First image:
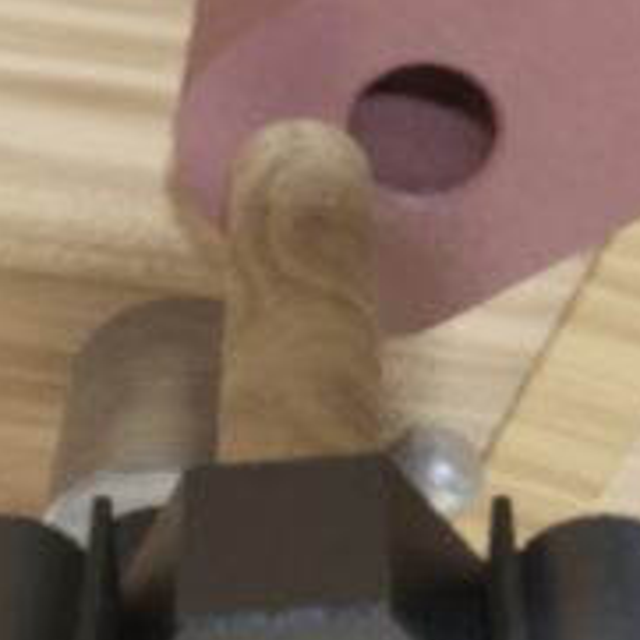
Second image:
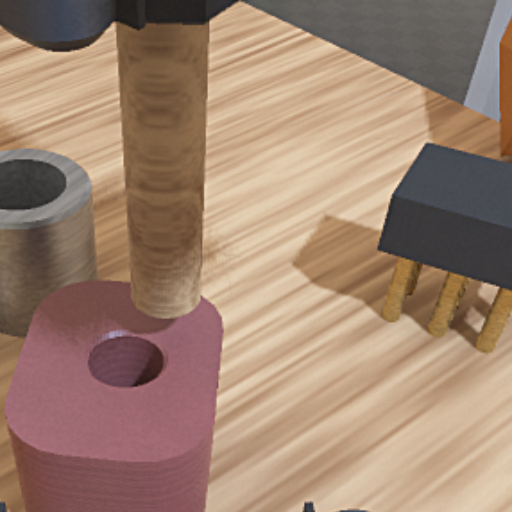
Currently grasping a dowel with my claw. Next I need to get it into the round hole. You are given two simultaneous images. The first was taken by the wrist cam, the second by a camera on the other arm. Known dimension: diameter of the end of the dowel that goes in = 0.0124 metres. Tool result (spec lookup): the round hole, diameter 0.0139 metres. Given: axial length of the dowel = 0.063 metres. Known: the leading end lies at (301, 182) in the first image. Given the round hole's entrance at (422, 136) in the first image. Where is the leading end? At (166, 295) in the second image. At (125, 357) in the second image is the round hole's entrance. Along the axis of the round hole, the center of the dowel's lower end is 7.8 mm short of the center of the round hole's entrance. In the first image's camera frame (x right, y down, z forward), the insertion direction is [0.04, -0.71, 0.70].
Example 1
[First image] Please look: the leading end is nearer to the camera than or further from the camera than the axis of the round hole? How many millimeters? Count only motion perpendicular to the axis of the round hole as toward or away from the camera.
0.1 mm further

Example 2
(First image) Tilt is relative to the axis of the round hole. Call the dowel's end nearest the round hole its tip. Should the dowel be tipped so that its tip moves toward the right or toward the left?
Its tip should move toward the right.

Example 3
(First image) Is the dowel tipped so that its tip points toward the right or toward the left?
Its tip points toward the left.

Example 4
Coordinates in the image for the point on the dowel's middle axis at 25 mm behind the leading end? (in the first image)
(301, 360)

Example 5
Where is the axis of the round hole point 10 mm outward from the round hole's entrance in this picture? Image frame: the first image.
(422, 198)

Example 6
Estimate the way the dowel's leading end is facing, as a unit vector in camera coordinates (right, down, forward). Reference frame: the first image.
[0.00, -0.71, 0.70]

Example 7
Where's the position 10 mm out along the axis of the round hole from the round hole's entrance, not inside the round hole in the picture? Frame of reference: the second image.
(124, 312)

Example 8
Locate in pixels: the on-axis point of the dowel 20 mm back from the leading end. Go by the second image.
(164, 191)

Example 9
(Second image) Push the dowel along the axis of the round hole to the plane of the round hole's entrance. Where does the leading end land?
(165, 329)

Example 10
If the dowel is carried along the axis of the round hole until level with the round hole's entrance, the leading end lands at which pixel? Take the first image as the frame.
(305, 134)

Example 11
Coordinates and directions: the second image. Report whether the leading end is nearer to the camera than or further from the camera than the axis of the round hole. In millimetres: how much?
7.7 mm further
